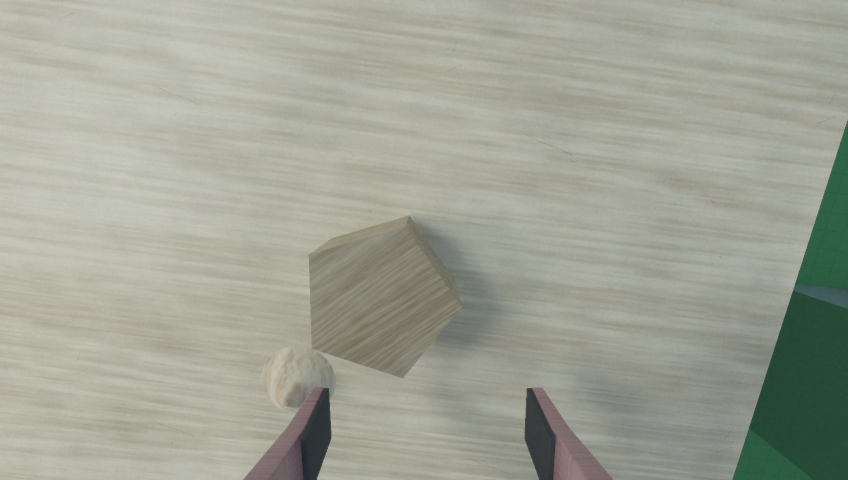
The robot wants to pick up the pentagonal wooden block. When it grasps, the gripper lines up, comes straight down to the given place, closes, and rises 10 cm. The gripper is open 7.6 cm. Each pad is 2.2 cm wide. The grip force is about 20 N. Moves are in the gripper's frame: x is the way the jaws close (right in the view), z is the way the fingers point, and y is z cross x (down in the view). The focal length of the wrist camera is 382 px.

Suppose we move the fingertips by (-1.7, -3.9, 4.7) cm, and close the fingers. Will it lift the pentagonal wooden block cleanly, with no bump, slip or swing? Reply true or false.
true
